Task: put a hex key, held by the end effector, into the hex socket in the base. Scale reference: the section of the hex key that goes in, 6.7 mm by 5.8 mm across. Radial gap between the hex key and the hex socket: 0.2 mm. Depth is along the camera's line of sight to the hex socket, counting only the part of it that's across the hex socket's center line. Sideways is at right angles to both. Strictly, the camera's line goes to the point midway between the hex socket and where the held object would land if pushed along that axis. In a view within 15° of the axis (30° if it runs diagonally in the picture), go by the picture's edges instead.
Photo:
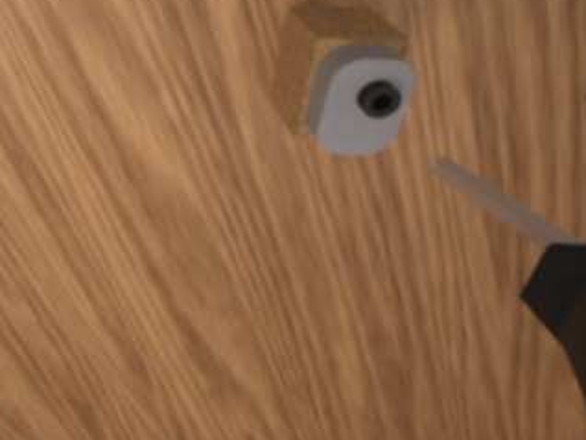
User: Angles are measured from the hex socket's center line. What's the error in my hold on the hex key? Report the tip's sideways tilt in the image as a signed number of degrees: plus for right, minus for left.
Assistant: -10.5°
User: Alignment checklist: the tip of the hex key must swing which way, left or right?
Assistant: right
